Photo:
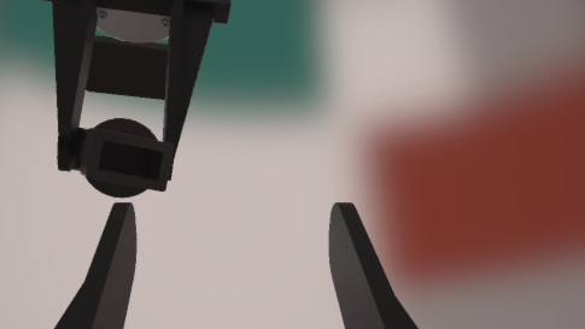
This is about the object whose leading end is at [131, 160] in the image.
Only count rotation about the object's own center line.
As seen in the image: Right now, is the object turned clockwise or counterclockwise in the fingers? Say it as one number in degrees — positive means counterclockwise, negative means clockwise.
-6
